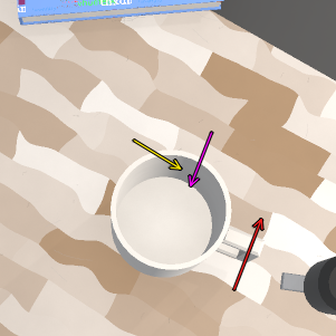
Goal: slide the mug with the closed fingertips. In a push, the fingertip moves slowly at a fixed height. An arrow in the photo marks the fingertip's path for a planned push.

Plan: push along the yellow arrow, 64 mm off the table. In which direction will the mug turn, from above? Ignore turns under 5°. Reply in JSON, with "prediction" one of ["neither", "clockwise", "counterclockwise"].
{"prediction": "clockwise"}
